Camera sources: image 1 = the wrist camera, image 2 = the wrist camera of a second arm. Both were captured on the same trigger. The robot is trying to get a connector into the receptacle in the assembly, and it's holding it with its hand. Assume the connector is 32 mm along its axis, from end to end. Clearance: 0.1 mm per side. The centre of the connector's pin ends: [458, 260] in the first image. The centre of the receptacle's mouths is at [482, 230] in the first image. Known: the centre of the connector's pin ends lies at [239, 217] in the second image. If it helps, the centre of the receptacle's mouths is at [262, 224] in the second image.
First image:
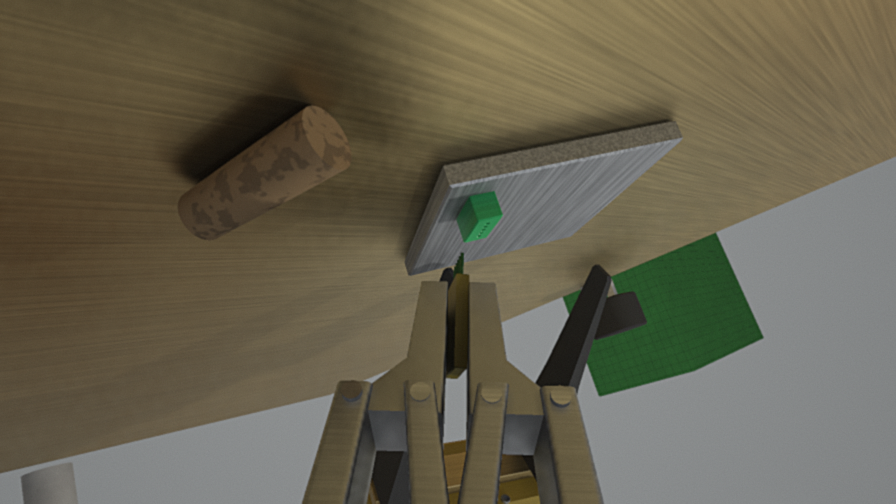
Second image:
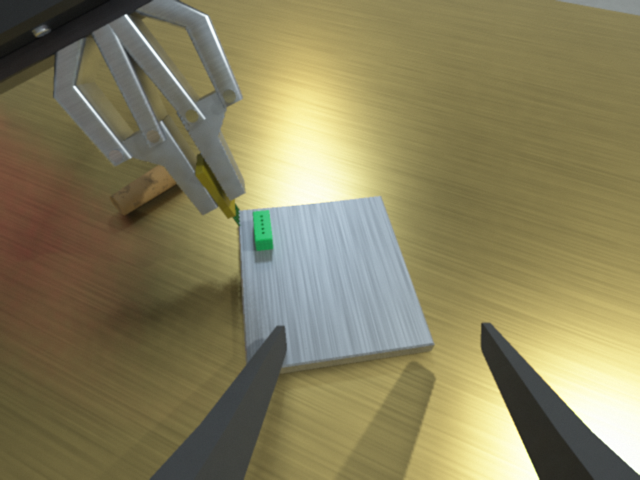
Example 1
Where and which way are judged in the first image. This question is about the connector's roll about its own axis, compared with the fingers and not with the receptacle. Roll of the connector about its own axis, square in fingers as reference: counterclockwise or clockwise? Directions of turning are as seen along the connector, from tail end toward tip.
clockwise
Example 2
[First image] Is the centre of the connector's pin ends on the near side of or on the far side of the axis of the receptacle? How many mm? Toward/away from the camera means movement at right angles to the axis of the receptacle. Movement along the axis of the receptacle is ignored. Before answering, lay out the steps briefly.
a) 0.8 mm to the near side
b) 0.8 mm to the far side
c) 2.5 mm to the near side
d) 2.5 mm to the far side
The first image: tip at [458, 260], receptacle at [482, 230]
The second image: tip at [239, 217], receptacle at [262, 224]
Let g be the gap along the axis, d the offset away from the first image's camera, and s the offset to the right in the first image
s ≈ -9.3 mm
In the first image it looks 5.9 mm out along the axis: 0.96 g + 0.27 d + 0.01 s = 5.9
In the second image it looks 4.2 mm out along the axis: 0.66 g - 0.71 d + 0.23 s = 4.2
Solving: g = 6.9 mm, d = -2.5 mm
Answer: c
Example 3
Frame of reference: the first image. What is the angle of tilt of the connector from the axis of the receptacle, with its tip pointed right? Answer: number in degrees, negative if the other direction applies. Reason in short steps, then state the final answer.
Tip at [458, 260]
30 mm back along its center line: [456, 364]
If it were straight, that would be at [491, 362]
The difference has a component of 33.0 px left
At about 3.72 px/mm, that's 33.0 / 3.72 = 8.9 mm
Its tail end leans asin(8.9 / 30) = 17° that way, so its tip points right
Answer: 17
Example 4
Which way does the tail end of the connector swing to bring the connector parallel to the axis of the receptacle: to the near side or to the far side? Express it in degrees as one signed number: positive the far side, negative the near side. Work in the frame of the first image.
12
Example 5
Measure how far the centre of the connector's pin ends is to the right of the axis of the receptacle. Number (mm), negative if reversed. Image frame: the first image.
-9.3
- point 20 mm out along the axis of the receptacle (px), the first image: [504, 294]
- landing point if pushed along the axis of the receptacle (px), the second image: [241, 227]
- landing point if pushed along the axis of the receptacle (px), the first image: [451, 238]
